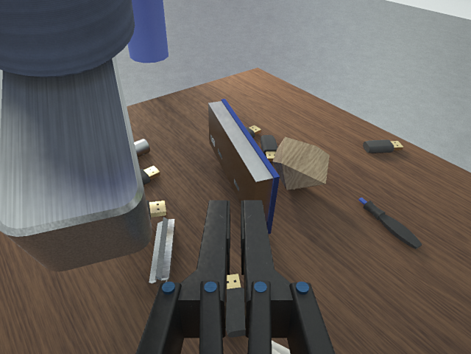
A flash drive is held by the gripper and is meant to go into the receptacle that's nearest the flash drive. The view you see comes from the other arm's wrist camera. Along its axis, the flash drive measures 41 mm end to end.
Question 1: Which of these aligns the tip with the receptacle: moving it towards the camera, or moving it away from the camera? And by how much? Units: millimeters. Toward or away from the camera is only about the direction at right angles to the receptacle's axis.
Hard to tell from this view: somewhere between 5 mm towards and 8 mm away. I'd look again from closer, or from another side.
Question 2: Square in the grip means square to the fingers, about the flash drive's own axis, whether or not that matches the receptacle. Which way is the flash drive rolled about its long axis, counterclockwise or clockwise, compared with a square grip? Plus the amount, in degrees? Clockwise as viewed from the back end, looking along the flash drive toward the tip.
Hard to tell from this view: probably between 10° counterclockwise and 41° counterclockwise. I'd look again from closer, or from another side.
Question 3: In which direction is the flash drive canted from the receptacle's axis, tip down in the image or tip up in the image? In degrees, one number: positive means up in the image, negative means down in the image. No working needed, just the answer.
-5
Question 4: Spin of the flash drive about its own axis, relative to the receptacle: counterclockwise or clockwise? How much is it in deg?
Hard to tell from this view: probably between 9° clockwise and 22° counterclockwise. I'd look again from closer, or from another side.
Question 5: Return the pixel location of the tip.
(165, 207)
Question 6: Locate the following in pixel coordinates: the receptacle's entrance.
(236, 185)
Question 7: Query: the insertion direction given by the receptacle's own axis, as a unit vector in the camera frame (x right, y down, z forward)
[0.94, -0.20, 0.28]
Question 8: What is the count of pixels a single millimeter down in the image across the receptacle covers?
1.2
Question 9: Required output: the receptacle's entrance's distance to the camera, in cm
27.5 cm
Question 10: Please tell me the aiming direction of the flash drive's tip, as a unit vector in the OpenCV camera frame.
[0.96, -0.11, 0.25]
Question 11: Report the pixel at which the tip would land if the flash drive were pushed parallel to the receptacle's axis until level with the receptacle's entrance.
(239, 191)
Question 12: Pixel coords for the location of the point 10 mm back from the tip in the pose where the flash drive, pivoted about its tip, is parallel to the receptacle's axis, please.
(152, 210)
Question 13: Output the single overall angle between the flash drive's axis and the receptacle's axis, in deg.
5°
